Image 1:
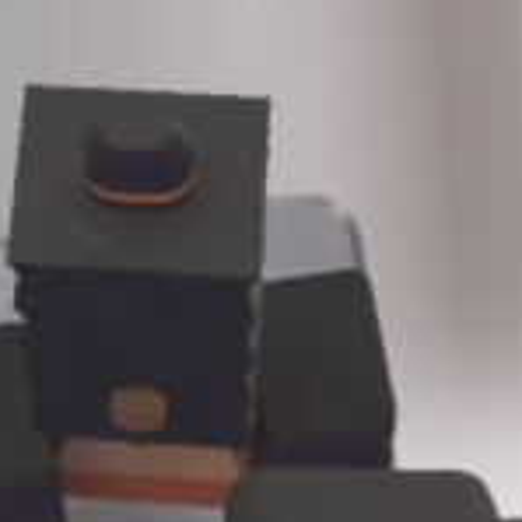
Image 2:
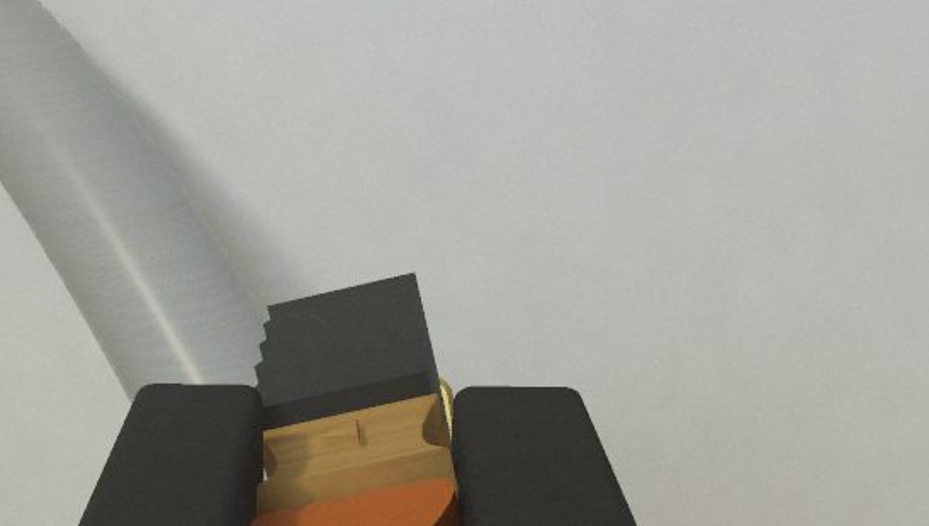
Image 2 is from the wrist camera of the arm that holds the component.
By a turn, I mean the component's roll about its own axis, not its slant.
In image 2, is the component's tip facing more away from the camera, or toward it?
away

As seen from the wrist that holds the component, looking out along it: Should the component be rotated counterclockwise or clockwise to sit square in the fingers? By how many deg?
13° clockwise
